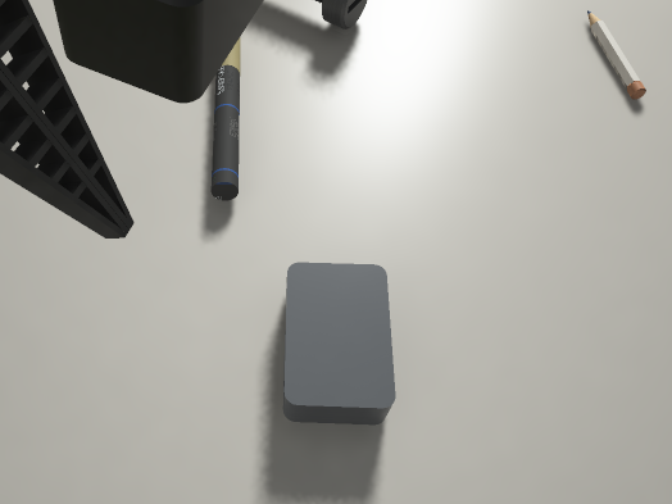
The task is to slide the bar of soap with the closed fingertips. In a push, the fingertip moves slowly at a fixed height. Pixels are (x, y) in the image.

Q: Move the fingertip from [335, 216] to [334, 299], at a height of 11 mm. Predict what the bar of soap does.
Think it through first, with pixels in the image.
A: In the image, it goes mostly down.
The center of mass is at [335, 341].
The push's line passes through the center of mass.
Pushing down, through the center of mass, slides it with almost no turn.
Answer: It slides along with almost no turn.
